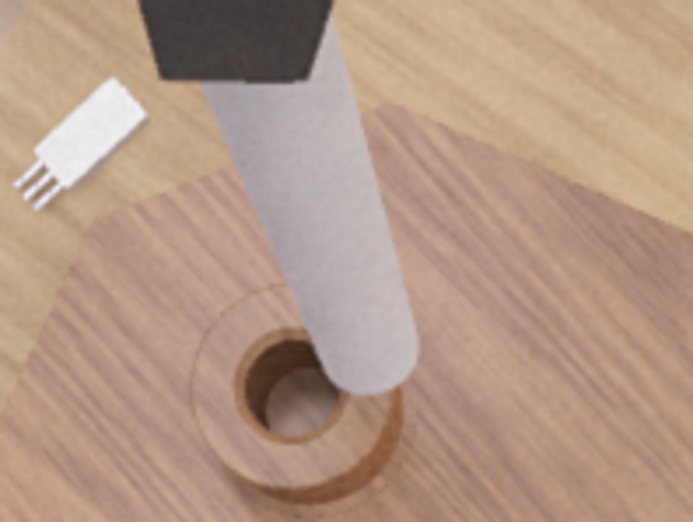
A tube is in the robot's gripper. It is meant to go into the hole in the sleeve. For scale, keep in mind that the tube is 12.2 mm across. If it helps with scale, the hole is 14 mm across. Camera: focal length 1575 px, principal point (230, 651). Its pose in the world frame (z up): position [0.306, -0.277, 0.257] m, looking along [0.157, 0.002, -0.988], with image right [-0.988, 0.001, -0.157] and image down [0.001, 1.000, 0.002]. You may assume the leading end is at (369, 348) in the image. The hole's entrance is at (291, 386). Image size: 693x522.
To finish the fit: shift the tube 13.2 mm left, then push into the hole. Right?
Not yet. Tilt the tube's top 4° right and 11° down in the image, pivoting on its leading end. Then make that move, and push it straight in.
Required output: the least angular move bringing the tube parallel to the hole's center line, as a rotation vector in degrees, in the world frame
[-11, -4, 0]
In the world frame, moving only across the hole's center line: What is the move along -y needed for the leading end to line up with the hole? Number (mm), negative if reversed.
0.2
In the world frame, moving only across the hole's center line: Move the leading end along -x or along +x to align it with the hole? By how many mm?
+x, 13.2 mm
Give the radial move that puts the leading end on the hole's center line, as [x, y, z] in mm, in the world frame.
[13.2, -0.2, 0.0]
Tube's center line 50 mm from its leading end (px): (300, 149)
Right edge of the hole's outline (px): (339, 384)
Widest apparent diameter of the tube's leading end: 99 px
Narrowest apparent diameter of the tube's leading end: 90 px
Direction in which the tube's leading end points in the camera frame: [0.22, 0.19, 0.96]
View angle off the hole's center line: 12°
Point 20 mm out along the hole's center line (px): (272, 360)
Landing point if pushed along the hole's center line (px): (383, 385)
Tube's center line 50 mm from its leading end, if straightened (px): (331, 247)
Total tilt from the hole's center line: 12°
